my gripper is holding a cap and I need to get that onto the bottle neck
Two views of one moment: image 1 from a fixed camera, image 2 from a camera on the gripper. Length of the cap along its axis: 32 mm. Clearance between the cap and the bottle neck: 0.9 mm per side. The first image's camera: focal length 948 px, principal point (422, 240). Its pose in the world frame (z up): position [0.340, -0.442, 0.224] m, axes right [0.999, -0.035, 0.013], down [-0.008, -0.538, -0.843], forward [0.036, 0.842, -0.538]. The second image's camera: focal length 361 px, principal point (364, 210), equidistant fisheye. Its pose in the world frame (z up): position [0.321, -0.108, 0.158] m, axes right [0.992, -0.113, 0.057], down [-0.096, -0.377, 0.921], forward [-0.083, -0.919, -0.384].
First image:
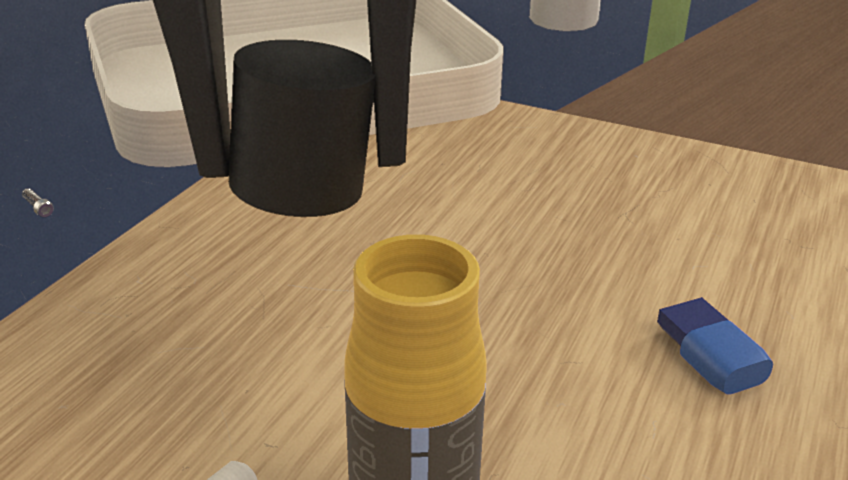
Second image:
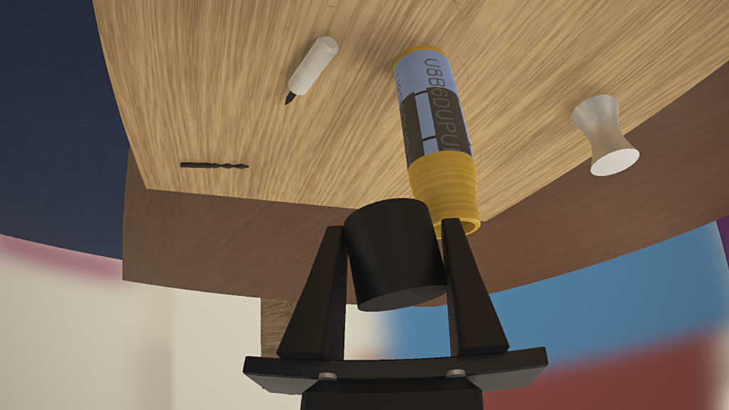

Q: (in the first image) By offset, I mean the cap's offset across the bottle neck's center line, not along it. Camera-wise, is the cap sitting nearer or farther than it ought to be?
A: farther
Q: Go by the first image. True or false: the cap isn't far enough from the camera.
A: False
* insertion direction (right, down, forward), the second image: [-0.06, -0.92, 0.38]
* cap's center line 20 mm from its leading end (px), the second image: (397, 268)
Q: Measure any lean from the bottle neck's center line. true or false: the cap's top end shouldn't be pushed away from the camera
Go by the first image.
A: true
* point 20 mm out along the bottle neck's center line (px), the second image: (456, 271)
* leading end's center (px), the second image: (386, 219)
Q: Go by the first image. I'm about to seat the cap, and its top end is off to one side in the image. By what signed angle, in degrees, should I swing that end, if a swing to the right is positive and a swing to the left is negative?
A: -7°
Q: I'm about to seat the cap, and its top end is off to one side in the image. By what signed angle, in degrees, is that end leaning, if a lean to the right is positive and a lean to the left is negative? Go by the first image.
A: 7°
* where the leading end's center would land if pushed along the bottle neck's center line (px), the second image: (385, 210)
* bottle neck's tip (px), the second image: (451, 230)
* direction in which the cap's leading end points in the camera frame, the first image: [-0.14, 0.86, 0.49]
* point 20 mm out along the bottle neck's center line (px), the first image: (417, 188)
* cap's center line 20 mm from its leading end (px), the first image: (302, 110)
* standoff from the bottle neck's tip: 3.4 mm
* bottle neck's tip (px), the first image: (416, 266)
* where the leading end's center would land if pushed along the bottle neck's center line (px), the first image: (296, 197)
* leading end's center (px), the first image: (296, 185)
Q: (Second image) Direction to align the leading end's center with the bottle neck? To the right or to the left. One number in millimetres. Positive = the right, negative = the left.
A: 26.5
